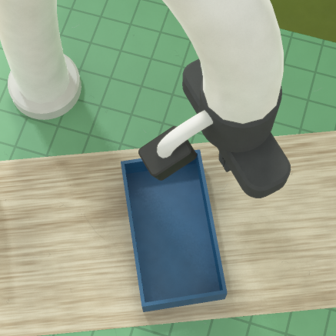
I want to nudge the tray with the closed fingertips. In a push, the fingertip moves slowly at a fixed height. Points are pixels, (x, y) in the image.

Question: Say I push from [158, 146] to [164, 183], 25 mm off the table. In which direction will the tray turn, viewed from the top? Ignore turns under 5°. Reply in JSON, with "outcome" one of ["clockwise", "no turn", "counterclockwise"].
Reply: {"outcome": "no turn"}

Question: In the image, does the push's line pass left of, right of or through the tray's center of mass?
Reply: Through it

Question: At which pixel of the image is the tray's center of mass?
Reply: [172, 230]

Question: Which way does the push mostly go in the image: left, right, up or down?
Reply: down
